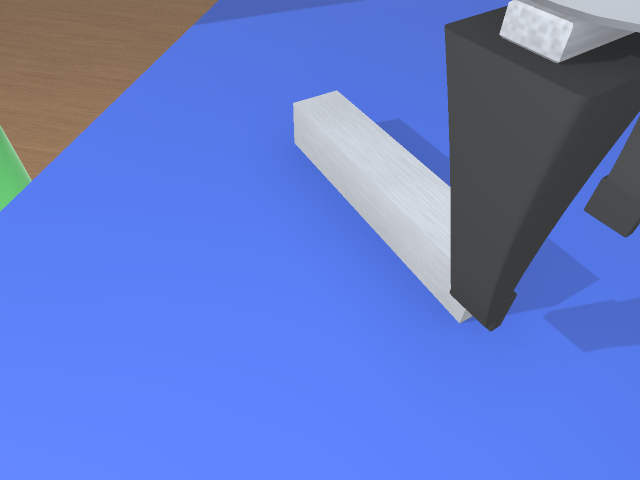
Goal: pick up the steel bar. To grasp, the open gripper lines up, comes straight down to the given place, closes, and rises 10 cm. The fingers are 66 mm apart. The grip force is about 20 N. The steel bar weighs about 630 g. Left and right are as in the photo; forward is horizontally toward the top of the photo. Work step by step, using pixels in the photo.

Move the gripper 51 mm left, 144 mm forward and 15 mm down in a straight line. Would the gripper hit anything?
Path of the gripper's tip: (546, 261) to (365, 87)
Height above the table: 26 mm to 12 mm
After 36 mm, a finger hits the steel bar at (439, 247).
Answer: Yes
